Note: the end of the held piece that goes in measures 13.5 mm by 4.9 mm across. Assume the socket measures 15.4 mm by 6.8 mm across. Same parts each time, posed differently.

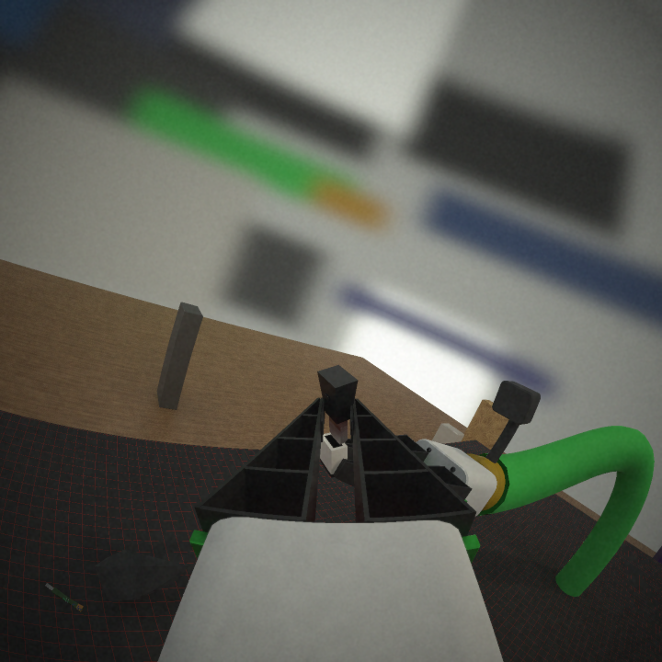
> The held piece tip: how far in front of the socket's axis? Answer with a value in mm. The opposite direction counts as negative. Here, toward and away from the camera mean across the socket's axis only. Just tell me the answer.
8
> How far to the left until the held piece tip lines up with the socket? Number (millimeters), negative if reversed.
3
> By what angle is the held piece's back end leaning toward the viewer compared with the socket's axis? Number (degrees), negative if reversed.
8
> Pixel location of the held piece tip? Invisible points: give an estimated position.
[338, 439]
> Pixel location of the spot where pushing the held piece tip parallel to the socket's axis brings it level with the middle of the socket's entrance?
[338, 447]
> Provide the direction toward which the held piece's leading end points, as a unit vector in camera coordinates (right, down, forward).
[0.03, 0.92, 0.39]

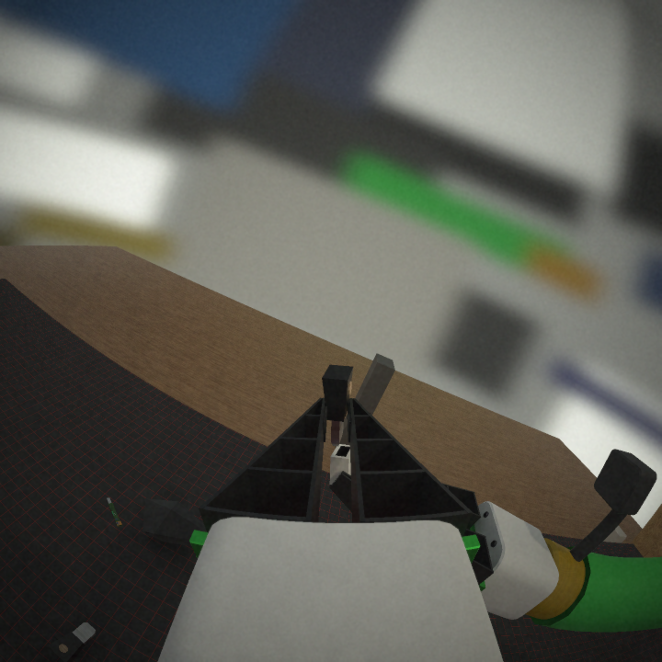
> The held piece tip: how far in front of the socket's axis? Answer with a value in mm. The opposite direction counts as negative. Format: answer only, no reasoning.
1
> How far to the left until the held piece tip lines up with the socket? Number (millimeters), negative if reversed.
-4
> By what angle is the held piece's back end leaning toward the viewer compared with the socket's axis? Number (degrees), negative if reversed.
11
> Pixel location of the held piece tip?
[337, 441]
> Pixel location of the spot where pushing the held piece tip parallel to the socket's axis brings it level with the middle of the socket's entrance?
[336, 451]
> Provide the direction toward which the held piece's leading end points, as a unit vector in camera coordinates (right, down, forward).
[-0.01, 0.97, 0.26]

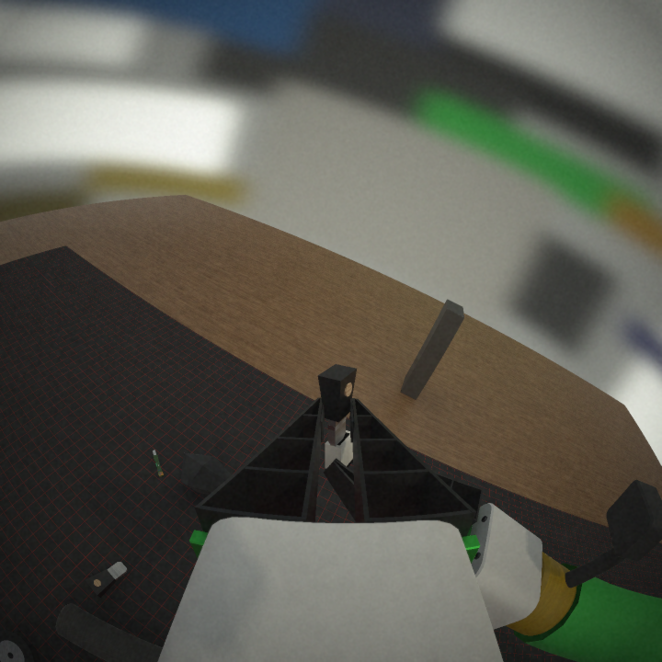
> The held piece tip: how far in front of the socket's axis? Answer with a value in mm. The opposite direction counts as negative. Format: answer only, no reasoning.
5
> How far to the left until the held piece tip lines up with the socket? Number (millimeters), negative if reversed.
-2
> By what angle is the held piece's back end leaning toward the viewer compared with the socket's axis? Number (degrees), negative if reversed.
0
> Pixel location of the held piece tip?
[336, 441]
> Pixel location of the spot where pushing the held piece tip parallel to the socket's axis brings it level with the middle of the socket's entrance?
[336, 442]
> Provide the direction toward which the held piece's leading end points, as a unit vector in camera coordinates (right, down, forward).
[-0.01, 0.97, 0.26]

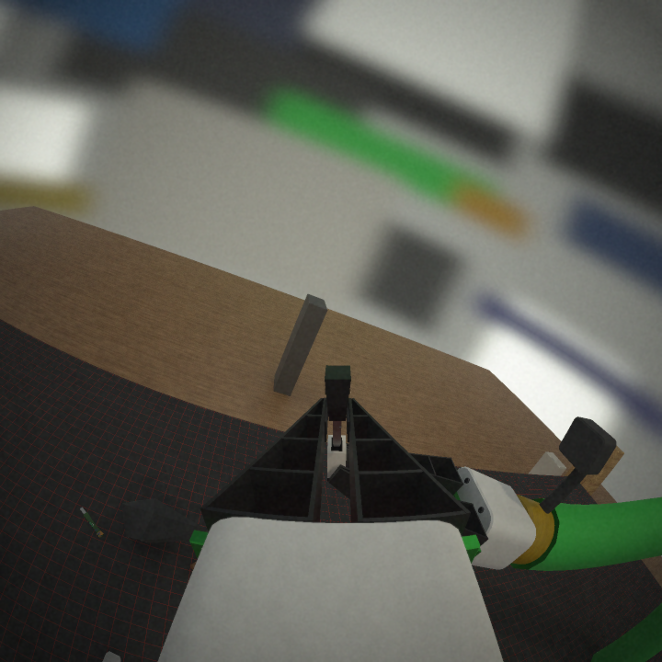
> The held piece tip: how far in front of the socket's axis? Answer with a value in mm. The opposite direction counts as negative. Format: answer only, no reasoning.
0
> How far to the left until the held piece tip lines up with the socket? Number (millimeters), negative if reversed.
0
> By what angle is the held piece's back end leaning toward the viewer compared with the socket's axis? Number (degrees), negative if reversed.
0
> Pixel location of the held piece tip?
[336, 441]
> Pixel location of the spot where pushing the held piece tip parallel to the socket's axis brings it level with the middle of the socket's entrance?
[336, 443]
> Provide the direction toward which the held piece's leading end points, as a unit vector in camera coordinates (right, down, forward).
[-0.01, 0.97, 0.26]
